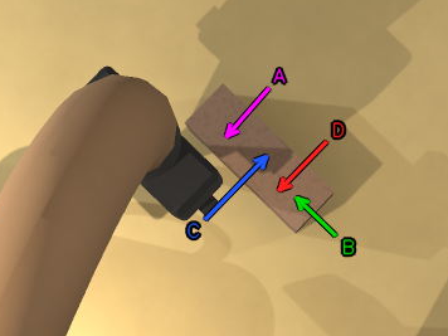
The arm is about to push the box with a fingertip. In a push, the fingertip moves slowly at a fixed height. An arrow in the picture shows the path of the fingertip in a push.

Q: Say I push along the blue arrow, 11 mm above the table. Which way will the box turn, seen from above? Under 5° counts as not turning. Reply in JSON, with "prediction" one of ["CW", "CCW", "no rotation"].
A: {"prediction": "no rotation"}
